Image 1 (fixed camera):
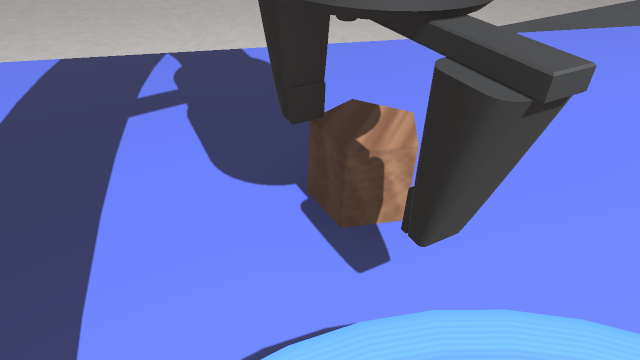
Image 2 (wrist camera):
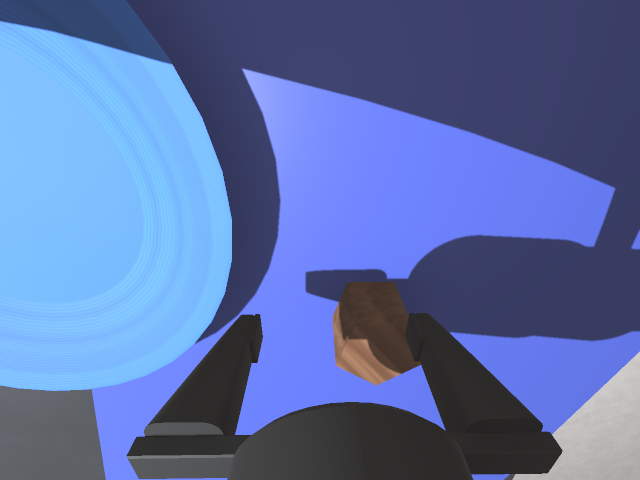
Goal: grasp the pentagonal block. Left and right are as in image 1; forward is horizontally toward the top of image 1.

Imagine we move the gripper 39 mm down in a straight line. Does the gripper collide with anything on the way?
Yes.
